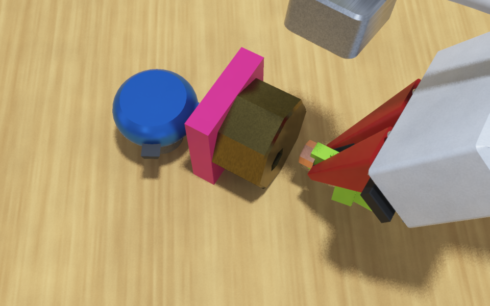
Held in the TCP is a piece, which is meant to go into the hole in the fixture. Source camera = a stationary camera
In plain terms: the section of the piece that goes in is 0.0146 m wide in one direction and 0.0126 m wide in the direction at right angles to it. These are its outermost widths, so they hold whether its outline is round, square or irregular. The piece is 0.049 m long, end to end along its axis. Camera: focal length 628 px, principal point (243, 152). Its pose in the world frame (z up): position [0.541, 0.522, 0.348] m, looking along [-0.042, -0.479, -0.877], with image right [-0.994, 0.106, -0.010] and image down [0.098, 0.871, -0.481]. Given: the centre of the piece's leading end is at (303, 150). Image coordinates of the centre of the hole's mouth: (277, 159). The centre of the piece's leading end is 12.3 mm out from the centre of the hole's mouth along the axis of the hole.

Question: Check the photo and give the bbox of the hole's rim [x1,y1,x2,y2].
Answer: [271, 148, 283, 170]

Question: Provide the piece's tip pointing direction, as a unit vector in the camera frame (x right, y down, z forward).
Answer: [-0.86, -0.44, 0.25]

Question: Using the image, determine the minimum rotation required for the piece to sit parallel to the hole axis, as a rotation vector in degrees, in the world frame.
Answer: [0, 0, 0]

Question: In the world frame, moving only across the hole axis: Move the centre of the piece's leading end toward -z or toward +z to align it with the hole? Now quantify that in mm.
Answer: 8 mm -z

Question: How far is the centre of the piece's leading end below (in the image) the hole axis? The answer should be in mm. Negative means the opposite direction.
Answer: -11

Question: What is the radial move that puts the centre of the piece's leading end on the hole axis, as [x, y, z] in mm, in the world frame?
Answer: [5.1, 6.9, -8.3]

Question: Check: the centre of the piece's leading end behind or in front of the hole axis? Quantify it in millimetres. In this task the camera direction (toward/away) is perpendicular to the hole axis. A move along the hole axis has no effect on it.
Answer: Hard to tell from this view: probably between 13 mm in front and 1 mm in front. A closer look or another angle would help.

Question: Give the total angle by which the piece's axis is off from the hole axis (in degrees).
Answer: 0
